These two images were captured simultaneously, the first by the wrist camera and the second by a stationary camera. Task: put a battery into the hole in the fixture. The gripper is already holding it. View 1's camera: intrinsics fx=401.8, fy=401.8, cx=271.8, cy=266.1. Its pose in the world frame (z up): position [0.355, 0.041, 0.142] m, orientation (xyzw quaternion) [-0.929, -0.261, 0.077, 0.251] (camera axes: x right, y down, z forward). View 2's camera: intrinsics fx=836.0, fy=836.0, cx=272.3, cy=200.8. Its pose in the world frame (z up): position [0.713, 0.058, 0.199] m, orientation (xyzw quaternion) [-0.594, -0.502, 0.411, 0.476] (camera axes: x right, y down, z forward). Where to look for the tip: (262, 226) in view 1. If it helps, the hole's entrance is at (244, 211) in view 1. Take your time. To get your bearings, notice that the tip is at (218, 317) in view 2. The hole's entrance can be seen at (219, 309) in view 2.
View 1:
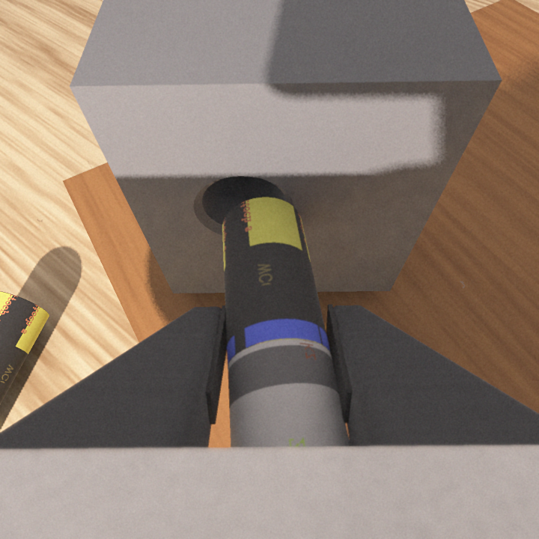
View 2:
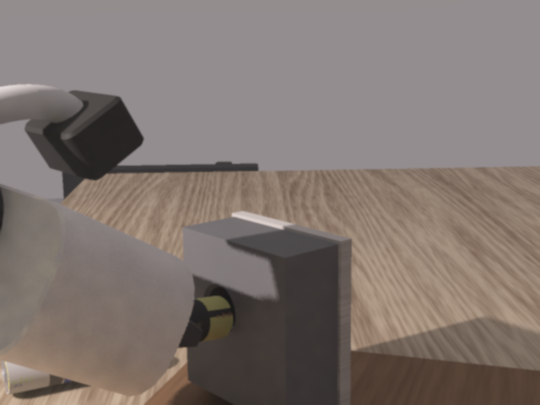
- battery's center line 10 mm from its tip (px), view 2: (203, 319)
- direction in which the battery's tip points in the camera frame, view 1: [-0.11, -0.77, 0.63]
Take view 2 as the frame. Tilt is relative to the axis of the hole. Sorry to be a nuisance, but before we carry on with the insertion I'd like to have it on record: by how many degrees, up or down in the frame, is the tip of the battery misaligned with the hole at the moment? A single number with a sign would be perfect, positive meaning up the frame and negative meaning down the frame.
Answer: -6°
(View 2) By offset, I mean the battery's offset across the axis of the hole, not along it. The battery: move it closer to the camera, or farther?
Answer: Farther
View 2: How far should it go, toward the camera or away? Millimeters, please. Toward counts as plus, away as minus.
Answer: -3.6 mm
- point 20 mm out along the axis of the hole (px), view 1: (241, 277)
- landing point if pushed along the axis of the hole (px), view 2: (224, 315)
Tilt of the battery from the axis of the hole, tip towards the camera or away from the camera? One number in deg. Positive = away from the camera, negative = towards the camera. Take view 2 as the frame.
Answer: 9
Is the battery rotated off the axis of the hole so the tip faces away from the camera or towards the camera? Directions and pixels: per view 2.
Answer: away
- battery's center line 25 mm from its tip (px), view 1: (272, 305)
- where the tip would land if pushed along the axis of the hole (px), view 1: (262, 214)
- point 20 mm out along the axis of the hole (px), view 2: (186, 318)
